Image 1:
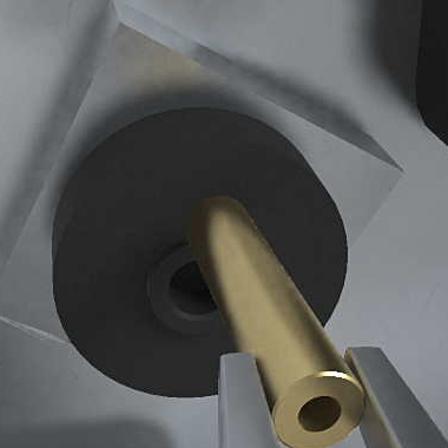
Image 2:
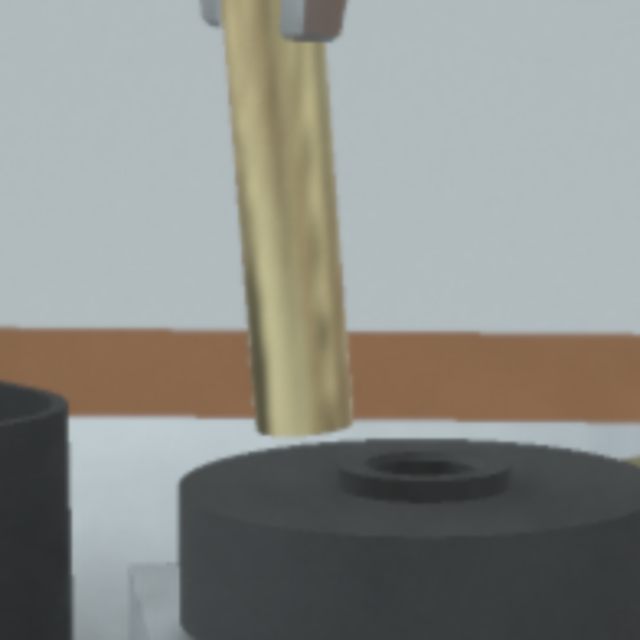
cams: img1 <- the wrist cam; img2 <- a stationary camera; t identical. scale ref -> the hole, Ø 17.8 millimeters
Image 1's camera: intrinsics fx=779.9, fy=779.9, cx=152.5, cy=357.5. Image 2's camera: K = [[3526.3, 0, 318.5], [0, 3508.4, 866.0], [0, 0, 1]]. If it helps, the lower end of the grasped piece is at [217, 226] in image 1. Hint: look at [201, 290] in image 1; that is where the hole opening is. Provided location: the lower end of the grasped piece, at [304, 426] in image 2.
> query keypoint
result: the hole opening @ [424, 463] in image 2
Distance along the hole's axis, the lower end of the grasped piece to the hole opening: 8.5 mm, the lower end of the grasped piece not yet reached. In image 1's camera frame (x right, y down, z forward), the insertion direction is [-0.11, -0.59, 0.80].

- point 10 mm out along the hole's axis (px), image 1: [207, 309]
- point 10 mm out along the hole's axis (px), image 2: [424, 404]
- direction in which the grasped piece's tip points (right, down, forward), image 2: [0.07, 0.95, 0.31]
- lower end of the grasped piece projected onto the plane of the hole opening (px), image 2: [304, 477]
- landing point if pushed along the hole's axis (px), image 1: [211, 211]
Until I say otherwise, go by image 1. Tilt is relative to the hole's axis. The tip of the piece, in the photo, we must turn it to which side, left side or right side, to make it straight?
right
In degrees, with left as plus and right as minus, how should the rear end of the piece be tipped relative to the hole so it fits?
+3°
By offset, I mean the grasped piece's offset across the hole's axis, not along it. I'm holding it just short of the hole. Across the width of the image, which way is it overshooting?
To the right.
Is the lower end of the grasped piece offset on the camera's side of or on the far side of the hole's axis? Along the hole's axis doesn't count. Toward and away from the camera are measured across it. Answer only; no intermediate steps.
camera's side
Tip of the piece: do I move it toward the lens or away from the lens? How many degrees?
Toward the lens, 3°
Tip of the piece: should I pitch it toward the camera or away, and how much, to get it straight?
Toward, 3°
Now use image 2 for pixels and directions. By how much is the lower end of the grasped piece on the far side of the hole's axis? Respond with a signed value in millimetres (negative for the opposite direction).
-12.1
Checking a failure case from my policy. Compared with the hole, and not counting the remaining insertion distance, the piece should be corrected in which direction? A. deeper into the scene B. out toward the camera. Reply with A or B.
A
